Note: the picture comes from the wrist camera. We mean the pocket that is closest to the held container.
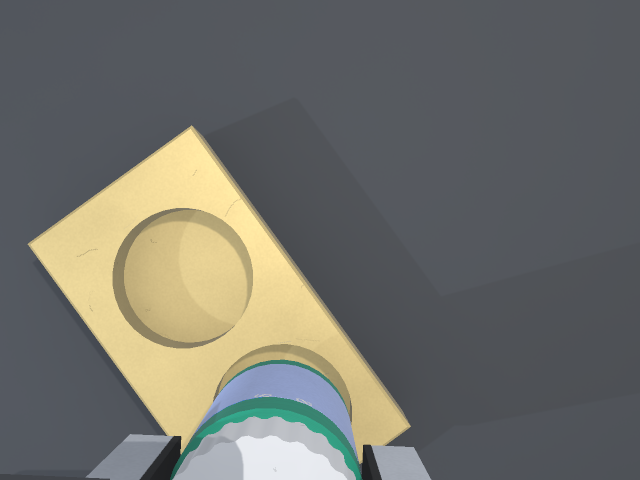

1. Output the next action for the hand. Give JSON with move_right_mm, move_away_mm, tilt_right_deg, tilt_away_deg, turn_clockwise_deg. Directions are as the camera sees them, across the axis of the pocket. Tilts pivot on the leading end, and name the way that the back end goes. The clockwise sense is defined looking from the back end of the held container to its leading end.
{"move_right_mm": -0.1, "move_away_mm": -0.8, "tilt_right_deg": 0, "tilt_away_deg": 0, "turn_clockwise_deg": 0}
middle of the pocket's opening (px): (282, 414)
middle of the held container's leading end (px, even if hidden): (279, 428)
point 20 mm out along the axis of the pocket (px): (278, 434)
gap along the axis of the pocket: 11.5 mm
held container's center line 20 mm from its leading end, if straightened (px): (275, 452)
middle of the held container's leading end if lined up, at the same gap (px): (280, 425)
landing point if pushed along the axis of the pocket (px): (282, 417)
